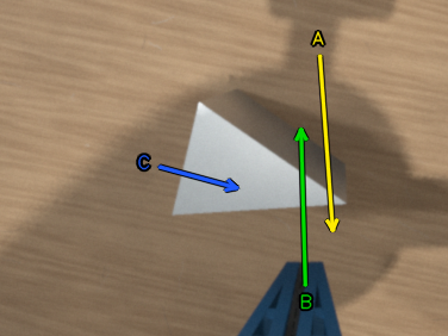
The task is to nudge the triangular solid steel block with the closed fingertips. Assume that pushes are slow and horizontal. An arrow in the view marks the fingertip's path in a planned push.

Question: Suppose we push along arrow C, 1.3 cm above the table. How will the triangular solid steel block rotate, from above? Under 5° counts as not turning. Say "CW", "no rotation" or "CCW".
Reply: CCW
